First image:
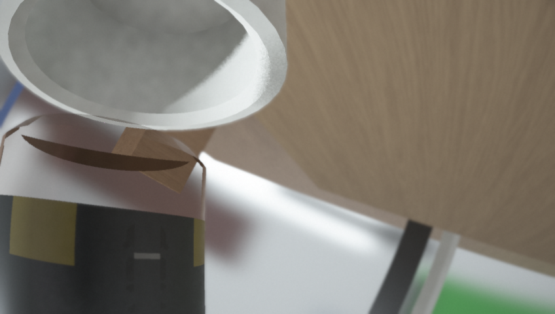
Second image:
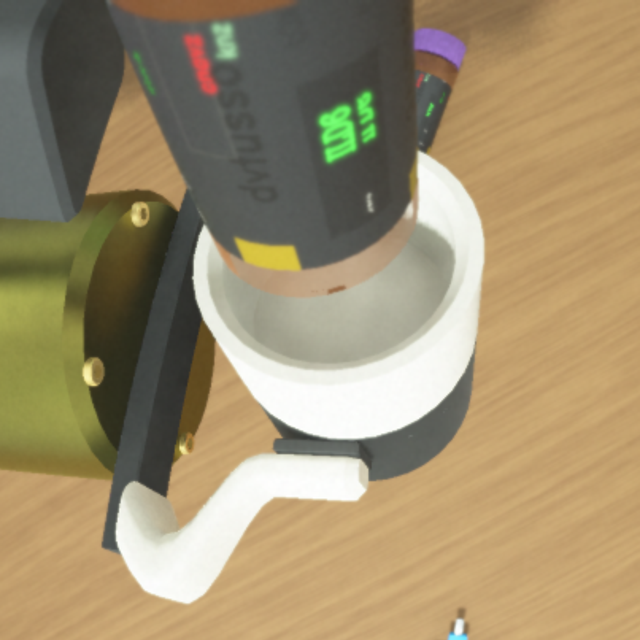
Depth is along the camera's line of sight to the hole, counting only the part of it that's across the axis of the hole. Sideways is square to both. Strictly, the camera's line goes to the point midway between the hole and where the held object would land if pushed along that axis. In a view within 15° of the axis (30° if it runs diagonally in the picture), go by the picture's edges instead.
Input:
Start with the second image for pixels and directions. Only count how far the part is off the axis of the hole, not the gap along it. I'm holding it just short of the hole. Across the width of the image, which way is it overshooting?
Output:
To the left.
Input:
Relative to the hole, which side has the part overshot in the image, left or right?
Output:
Left
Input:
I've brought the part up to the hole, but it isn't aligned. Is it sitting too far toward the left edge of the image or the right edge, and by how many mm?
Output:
The left edge, 1.5 mm
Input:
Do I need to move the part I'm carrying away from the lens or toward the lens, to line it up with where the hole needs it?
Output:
I need to move it away from the lens.
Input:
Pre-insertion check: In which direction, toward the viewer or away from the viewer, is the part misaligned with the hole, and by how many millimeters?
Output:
Toward the viewer, 1.7 mm
